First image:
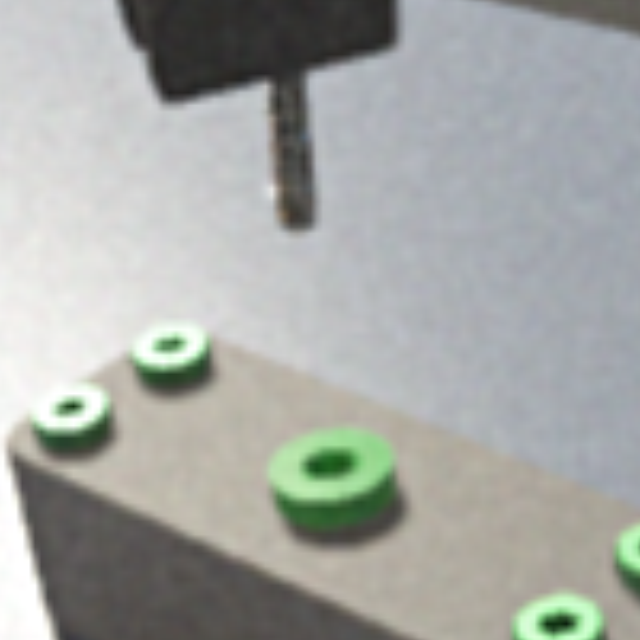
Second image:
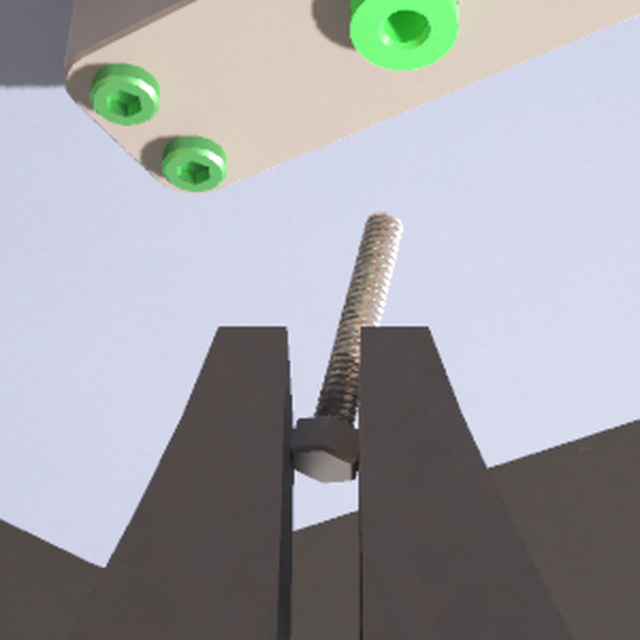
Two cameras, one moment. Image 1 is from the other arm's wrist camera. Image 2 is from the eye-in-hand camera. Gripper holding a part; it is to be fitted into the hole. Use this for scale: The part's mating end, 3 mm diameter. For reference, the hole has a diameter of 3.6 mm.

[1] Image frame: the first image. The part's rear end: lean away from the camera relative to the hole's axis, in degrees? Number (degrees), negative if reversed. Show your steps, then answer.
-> If it were straight, the part would be seen about 62° from end-on
It's seen about 50° from end-on
Its rear end leans 62 - 50 = 12° towards the camera, so its leading end points away from the camera
=> -12
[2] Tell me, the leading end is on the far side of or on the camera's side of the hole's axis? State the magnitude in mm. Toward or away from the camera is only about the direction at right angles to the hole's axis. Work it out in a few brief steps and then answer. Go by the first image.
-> The first image: leading end at (297, 221), hole at (330, 464)
The second image: leading end at (385, 223), hole at (404, 30)
Let g be the gap along the axis, d the offset away from the first image's camera, and s the offset to the right in the first image
s ≈ 0.3 mm
In the first image it looks 16.8 mm out along the axis: 0.84 g + 0.54 d = 16.8
In the second image it looks -2.0 mm across the axis (right is positive): 0.97 d - 0.23 s = -2.0
Solving: g = 21.3 mm, d = -2.0 mm
=> 2.0 mm to the camera's side
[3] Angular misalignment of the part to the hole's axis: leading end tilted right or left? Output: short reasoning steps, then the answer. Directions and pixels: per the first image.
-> Leading end at (297, 221)
10 mm back along its center line: (287, 106)
If it were straight, that would be at (278, 91)
The difference has a component of 7.2 px right
At about 14.99 px/mm, that's 7.2 / 14.99 = 0.5 mm
Its rear end leans asin(0.5 / 10) = 3° that way, so its leading end points left
=> Left
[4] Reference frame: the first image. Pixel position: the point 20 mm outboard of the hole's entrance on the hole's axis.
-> (293, 224)
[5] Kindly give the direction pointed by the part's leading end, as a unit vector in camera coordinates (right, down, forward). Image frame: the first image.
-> [-0.07, 0.65, 0.76]
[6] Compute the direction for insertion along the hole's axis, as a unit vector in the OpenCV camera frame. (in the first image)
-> [0.03, 0.79, 0.62]
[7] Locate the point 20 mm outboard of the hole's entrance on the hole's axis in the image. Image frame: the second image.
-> (410, 212)
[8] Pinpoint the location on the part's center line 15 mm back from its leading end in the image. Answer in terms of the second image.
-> (343, 385)
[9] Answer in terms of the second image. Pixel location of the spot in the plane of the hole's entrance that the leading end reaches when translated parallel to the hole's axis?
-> (381, 29)
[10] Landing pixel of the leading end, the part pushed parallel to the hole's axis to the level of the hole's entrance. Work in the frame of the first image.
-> (336, 477)
